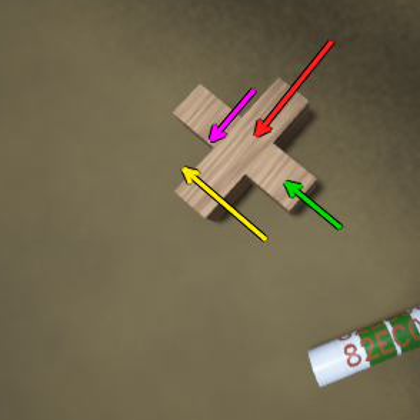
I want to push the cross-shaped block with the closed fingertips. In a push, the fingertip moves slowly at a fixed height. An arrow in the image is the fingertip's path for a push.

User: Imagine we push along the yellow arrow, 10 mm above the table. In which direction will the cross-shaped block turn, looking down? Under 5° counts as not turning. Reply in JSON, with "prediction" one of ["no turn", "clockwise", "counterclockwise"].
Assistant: {"prediction": "clockwise"}
